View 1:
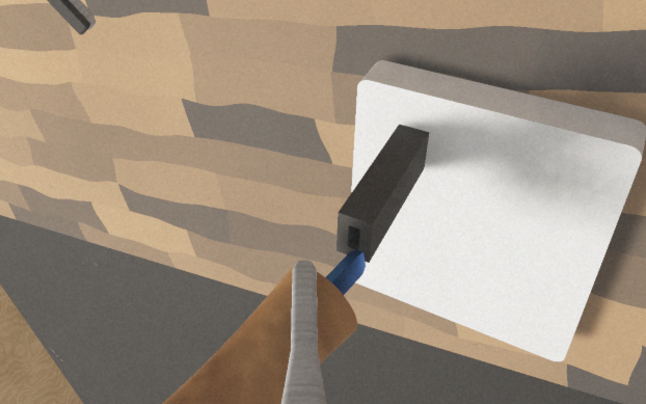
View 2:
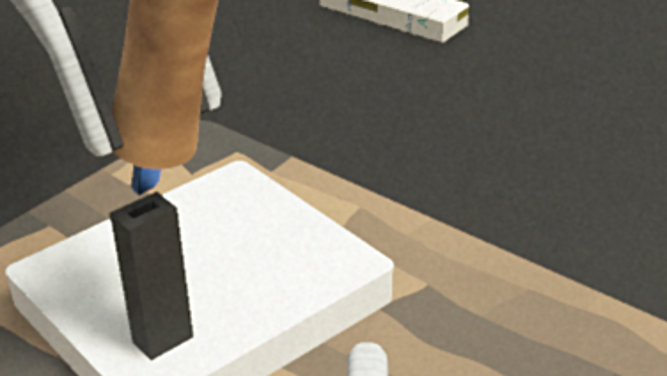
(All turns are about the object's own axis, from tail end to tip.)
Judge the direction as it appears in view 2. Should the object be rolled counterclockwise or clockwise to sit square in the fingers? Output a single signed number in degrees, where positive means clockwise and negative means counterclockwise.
9
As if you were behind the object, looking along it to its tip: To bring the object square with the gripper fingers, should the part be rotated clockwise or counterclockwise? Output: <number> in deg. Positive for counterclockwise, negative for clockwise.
-9
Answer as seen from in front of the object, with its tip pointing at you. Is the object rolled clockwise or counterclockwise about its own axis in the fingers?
clockwise
